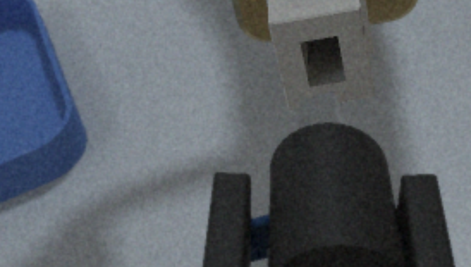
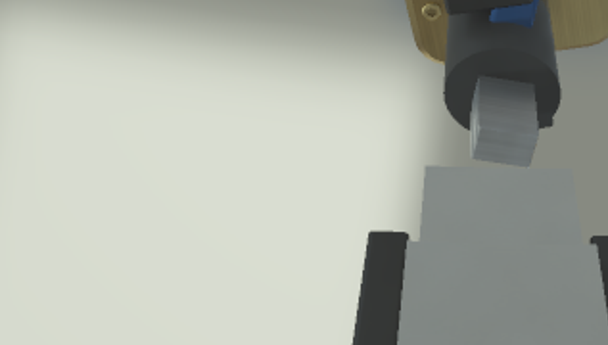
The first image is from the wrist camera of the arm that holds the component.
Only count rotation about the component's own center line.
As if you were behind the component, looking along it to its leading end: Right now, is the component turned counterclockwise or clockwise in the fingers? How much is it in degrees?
counterclockwise, 21°

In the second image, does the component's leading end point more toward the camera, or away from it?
toward

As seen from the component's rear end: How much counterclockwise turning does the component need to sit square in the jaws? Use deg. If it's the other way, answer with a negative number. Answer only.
-21

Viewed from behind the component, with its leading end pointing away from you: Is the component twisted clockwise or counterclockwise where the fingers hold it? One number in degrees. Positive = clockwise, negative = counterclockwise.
-21
